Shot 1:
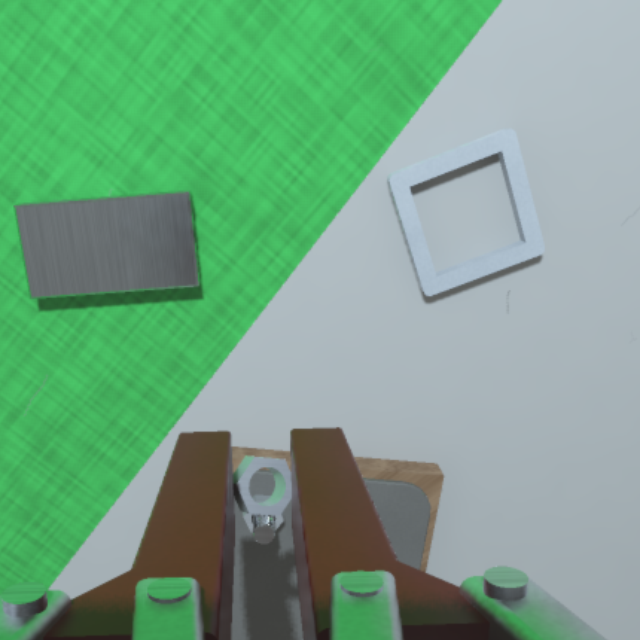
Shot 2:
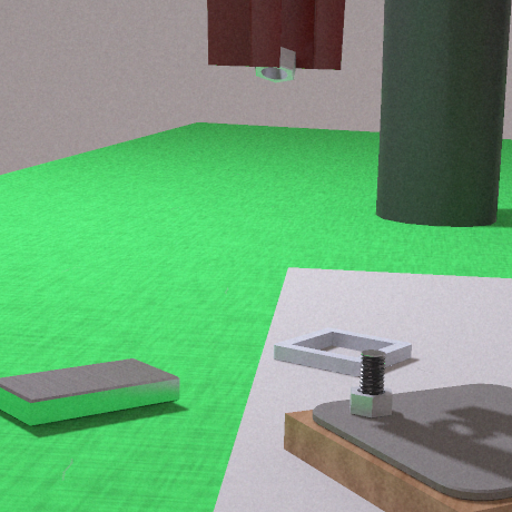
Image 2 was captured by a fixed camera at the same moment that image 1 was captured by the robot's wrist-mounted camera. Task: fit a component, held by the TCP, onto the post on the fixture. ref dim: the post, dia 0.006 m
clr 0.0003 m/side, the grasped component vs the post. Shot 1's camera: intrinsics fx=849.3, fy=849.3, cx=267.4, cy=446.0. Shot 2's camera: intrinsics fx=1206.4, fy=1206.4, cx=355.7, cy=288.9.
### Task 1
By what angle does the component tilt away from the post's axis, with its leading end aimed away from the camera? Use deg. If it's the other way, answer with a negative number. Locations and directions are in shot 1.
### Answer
19

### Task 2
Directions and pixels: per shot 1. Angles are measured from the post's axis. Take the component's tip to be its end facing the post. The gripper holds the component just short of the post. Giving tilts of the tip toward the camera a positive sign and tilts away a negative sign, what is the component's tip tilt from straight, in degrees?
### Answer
-19°

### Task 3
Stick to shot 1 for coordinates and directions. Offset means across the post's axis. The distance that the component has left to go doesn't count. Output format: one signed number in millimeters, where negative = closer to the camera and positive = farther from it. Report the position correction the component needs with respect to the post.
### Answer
42.7

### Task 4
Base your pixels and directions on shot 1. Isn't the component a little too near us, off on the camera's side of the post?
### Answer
Yes

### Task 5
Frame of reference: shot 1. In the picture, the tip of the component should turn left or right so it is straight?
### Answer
right

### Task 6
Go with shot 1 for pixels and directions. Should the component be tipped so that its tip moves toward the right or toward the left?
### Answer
Its tip should move toward the right.
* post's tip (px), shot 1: (264, 534)
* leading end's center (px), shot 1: (257, 484)
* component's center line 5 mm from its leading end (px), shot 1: (267, 486)
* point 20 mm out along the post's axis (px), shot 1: (265, 573)
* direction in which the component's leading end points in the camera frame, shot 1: [-0.34, -0.03, 0.94]
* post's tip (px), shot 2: (373, 352)
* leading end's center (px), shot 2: (274, 73)
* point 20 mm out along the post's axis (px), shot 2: (378, 268)
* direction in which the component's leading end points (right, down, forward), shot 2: [-0.11, 0.96, -0.27]
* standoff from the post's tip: 62.3 mm
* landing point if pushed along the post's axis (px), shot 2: (265, 316)
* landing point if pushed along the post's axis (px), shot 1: (255, 378)

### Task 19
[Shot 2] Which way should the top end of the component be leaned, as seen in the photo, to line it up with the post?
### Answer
Left

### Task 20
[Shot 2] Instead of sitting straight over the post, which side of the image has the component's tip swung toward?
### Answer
Left
